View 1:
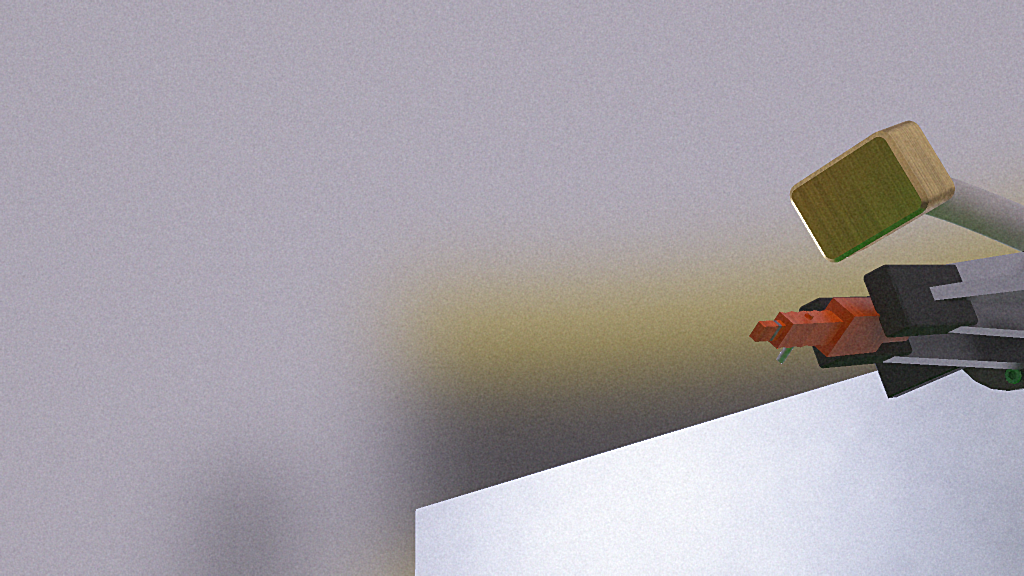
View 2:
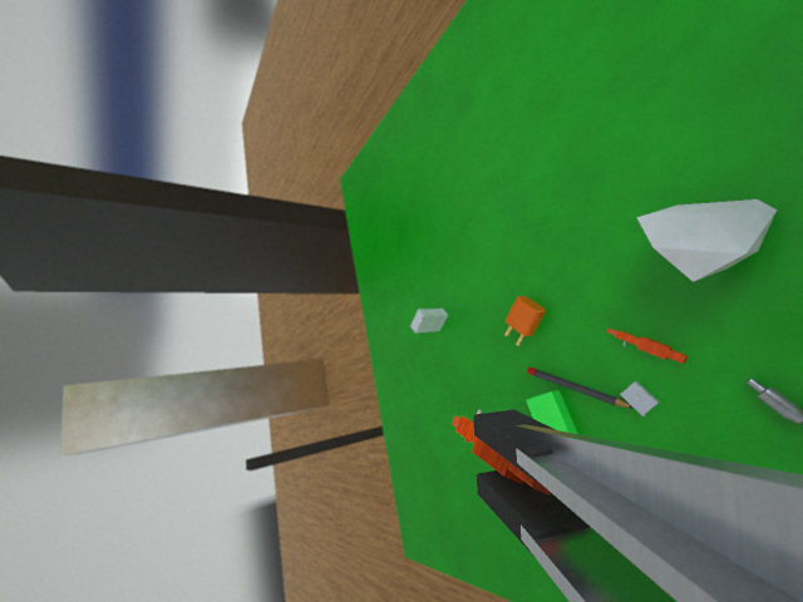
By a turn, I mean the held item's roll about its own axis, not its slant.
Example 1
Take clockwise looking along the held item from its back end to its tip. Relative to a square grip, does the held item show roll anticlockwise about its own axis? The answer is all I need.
No
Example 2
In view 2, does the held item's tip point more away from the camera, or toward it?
Away
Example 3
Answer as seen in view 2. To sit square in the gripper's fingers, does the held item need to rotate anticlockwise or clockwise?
Anticlockwise
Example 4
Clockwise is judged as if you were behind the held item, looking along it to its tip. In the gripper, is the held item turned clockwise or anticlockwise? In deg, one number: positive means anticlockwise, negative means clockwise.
-29
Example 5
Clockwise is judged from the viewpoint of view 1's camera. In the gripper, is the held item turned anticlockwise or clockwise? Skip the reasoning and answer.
Anticlockwise
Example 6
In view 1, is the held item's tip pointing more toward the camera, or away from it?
Toward
